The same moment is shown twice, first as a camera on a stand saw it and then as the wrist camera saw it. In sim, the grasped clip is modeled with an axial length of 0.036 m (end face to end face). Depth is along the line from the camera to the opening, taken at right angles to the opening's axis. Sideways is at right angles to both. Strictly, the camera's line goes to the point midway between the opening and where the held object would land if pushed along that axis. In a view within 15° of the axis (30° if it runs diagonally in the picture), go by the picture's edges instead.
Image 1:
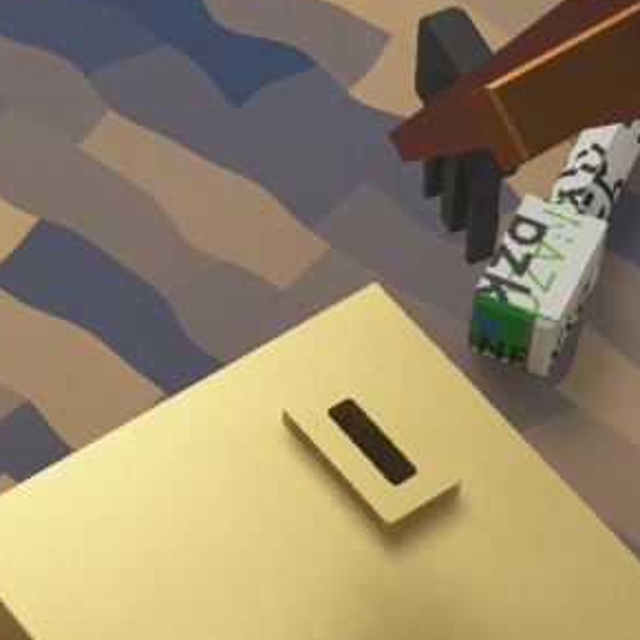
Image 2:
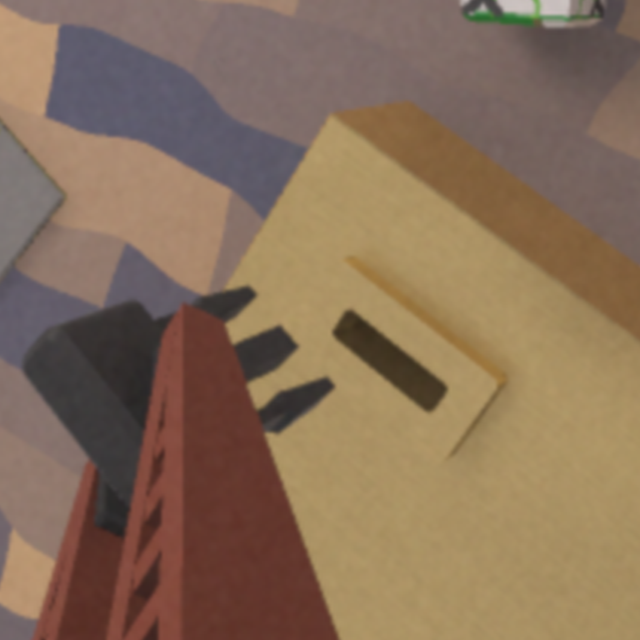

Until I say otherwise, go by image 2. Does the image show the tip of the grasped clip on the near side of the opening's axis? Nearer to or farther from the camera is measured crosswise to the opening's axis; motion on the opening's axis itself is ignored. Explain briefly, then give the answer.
Image 2: tip at (281, 346), opening at (388, 360)
Image 1: tip at (458, 223), opening at (372, 441)
Let g be the gap along the axis, d the offset away from image 2's camera, and s the offset downward in image 2
s ≈ -6.5 mm
In image 2 it looks 9.9 mm out along the axis: 0.45 g + 0.89 d + 0.03 s = 9.9
In image 1 it looks 32.3 mm out along the axis: 0.58 g - 0.17 d - 0.79 s = 32.3
Solving: g = 43.7 mm, d = -10.7 mm
=> yes

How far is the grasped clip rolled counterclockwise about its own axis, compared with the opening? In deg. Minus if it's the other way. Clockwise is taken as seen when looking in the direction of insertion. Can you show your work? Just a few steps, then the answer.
Across its tip, its midline runs from (237, 295) to (325, 398)
Matched to the opening, that would run from (230, 304) to (332, 388)
So it's rolled about 11° clockwise
=> -11

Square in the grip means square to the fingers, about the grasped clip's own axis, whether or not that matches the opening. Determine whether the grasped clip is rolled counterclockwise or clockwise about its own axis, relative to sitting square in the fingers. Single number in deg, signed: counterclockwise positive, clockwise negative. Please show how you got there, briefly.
Across its tip, its midline runs from (237, 295) to (325, 398)
Square in the fingers, that would run from (230, 304) to (332, 388)
So it's rolled about 11° clockwise
=> -11

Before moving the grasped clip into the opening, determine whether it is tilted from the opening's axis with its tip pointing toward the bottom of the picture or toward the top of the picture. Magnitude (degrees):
1 deg up

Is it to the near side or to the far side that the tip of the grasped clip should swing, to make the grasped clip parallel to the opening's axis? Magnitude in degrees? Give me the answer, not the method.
2 deg to the far side

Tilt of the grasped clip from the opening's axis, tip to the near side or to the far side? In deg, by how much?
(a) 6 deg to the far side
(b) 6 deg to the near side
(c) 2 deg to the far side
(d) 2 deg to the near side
d

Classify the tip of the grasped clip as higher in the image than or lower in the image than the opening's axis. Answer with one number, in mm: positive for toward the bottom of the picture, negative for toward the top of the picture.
-6.5

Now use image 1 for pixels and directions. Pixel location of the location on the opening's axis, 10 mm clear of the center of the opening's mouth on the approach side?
(376, 402)

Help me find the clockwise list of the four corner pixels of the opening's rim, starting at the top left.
(324, 411), (350, 396), (420, 472), (394, 487)

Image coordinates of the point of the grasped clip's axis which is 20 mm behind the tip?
(465, 134)

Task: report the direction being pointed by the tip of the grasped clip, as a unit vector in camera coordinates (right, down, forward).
[-0.06, 0.58, 0.81]

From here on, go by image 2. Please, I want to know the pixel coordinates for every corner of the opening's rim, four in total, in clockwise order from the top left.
(348, 306), (450, 387), (430, 416), (329, 334)

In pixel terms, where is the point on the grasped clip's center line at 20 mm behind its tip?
(184, 388)

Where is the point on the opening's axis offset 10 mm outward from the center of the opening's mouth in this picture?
(356, 374)

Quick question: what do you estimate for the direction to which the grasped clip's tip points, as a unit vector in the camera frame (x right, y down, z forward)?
[0.61, -0.17, 0.77]

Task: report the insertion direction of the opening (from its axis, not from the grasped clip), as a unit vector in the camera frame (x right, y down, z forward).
[0.59, -0.13, 0.79]

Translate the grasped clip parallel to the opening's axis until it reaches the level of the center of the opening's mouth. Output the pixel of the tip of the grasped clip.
(436, 286)

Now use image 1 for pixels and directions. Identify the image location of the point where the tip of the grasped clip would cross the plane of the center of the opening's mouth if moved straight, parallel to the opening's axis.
(434, 402)
